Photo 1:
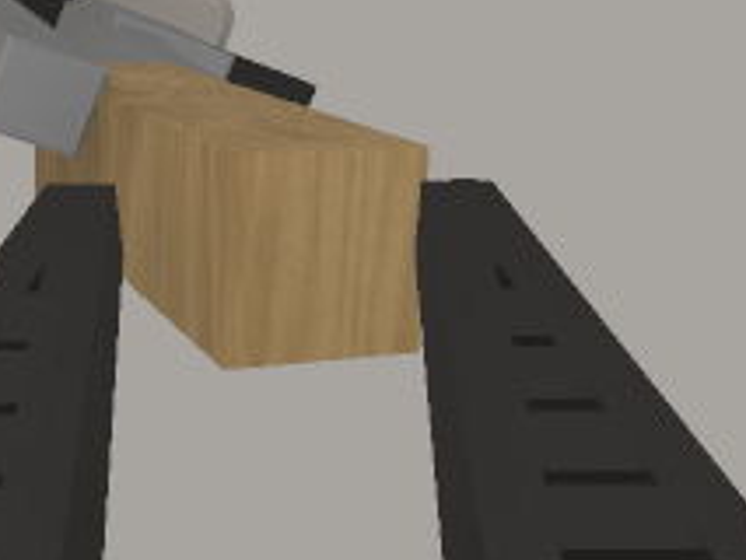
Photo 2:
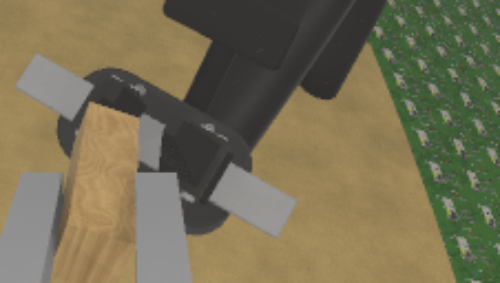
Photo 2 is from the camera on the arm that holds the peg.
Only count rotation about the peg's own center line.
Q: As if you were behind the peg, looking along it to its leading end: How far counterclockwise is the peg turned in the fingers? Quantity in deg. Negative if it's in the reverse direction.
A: -19.8
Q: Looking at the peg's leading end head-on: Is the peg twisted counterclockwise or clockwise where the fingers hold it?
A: Counterclockwise
